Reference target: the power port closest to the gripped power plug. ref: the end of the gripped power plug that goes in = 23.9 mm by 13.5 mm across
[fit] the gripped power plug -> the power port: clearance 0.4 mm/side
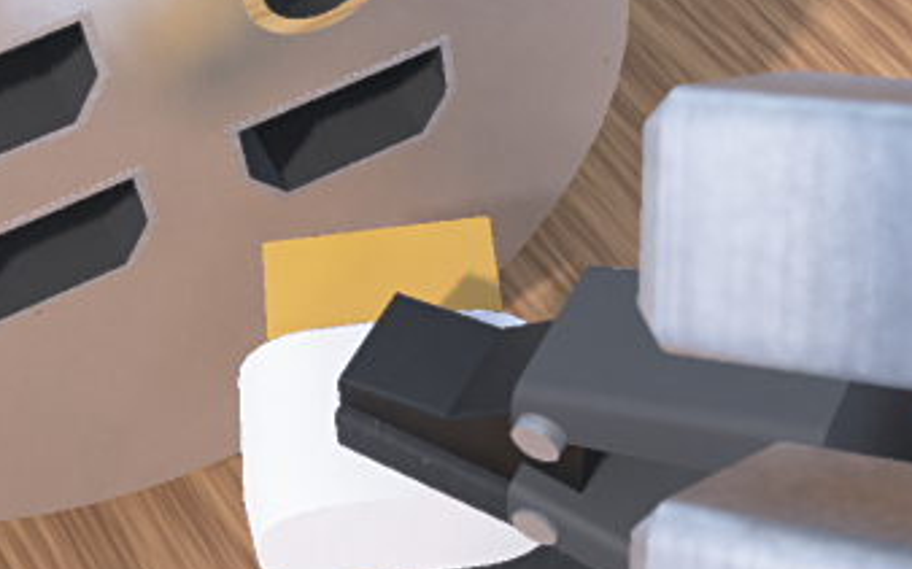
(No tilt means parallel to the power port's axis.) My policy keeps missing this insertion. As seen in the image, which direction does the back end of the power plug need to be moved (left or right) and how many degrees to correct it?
Right, 19 degrees

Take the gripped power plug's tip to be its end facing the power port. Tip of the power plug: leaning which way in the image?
Right

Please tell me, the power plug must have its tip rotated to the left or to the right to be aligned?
To the left.

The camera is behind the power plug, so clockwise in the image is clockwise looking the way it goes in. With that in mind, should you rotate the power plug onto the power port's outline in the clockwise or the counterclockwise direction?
Rotate it in the counterclockwise direction.

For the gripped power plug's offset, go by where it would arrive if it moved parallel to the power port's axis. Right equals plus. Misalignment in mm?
-4.6 mm

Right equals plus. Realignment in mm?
4.6 mm

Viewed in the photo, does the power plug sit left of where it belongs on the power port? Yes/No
Yes

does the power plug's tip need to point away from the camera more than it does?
no
